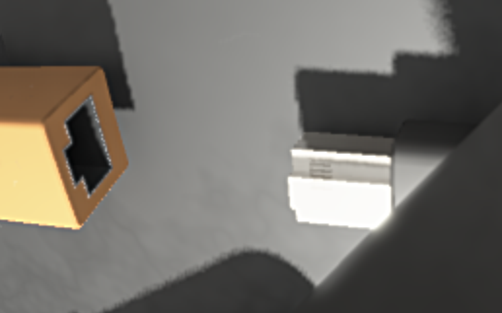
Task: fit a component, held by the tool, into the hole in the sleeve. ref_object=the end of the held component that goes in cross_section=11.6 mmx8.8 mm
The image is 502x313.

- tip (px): [299, 176]
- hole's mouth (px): [89, 146]
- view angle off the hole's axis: 54.5°
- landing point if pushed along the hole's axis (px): [129, 166]
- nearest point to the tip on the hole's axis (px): [272, 155]
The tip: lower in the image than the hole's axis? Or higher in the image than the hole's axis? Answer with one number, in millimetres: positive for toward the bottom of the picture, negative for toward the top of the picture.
+2.7
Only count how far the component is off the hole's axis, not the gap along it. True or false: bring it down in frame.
False
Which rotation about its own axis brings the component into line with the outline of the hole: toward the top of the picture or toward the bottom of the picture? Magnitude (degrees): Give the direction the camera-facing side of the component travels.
down, 8.6°
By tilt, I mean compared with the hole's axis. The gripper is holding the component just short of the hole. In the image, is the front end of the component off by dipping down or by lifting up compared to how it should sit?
up
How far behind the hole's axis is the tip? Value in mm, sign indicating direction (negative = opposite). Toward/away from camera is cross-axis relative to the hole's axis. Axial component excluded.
+11.9
